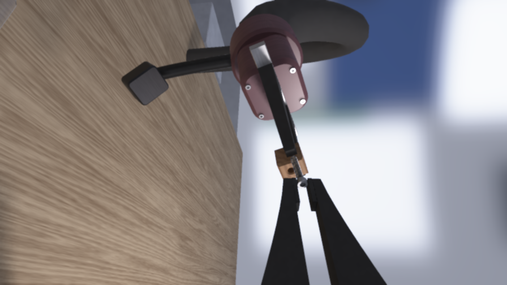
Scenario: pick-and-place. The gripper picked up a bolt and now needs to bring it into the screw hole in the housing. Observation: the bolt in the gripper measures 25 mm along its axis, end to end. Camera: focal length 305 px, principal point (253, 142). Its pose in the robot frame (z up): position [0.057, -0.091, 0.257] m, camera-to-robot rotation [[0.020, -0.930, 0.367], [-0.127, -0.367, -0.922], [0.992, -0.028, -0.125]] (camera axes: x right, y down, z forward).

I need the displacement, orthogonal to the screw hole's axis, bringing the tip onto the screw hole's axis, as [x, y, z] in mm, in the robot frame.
[-8.5, -12.1, -0.8]

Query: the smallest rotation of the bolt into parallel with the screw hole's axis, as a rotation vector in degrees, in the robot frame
[-1, -2, 1]

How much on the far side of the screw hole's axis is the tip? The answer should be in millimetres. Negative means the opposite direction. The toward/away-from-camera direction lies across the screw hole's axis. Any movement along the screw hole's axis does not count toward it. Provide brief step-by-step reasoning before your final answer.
Tip at (293, 158), screw hole at (291, 171)
Gap along the axis ≈ 6.2 mm
Pushed straight in, it lands at (292, 152)
Its miss has a component of 17.9 px toward the camera
Scale that way ≈ 1.23 px/mm
Offset = 17.9 / 1.23 = 14.6 mm
=> -14.6

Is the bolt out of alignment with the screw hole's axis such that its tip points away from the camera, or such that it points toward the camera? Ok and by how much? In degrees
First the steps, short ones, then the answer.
If it were straight, the bolt would be seen about 37° from end-on
It's seen about 37° from end-on
Its tail end leans 37 - 37 = 0°
=> 0 degrees

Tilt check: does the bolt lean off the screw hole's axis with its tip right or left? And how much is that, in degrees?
3 degrees left

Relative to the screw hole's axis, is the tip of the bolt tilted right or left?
left

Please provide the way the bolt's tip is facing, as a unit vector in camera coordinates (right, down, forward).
[-0.08, -0.52, 0.85]

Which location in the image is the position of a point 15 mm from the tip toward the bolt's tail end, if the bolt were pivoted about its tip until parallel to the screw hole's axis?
(297, 173)
